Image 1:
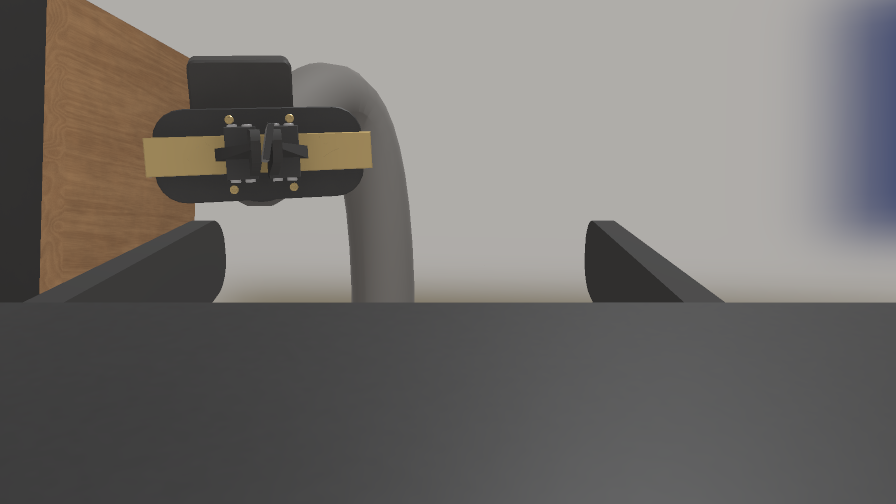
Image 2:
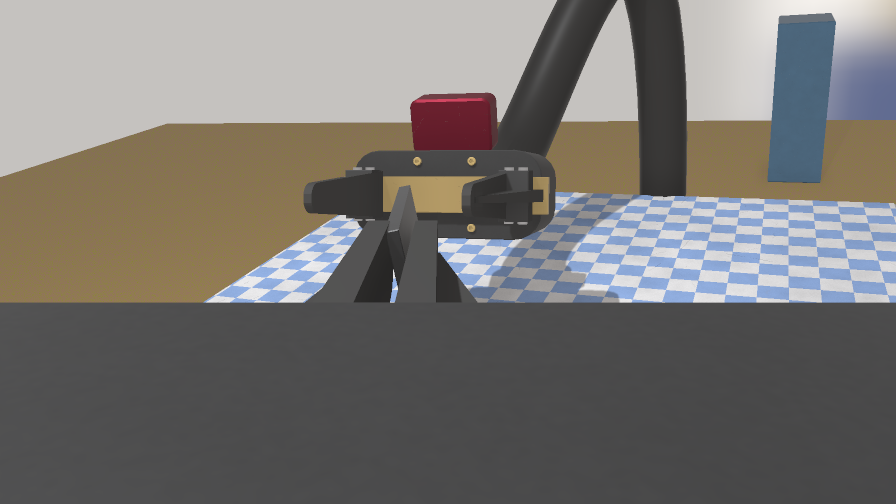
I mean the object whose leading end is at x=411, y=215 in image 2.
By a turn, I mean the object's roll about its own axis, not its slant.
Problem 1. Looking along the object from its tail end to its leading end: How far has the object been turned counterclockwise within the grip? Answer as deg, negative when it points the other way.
11.6
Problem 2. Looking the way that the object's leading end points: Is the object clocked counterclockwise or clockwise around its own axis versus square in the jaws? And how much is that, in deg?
counterclockwise, 11.6°
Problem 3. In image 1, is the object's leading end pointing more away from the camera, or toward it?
toward
